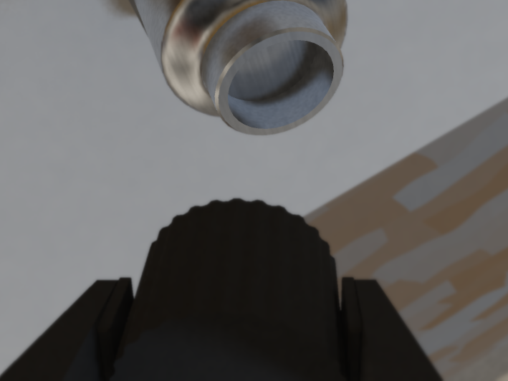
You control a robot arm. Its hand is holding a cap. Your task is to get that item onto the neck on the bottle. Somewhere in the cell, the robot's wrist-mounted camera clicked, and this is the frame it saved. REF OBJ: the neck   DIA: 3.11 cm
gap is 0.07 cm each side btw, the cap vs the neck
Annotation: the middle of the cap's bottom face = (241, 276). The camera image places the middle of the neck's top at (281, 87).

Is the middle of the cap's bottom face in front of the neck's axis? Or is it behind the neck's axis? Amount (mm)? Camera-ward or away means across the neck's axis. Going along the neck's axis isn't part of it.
behind, 1.8 mm
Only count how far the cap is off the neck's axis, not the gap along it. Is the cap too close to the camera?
No.
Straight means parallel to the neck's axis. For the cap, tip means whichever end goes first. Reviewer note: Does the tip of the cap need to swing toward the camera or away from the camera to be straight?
The tip needs to swing 24° toward the camera.
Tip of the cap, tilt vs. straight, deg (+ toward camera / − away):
-24°
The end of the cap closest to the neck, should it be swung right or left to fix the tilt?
It should be swung left.
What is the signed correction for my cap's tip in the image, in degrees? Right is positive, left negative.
-15°
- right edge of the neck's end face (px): (341, 59)
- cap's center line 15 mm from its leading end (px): (235, 336)
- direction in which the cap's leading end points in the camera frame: [0.01, -0.52, 0.86]
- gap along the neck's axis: 38.6 mm
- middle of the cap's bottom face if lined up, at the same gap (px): (355, 217)
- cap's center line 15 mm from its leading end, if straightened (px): (268, 347)
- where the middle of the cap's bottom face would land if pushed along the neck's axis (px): (187, 136)
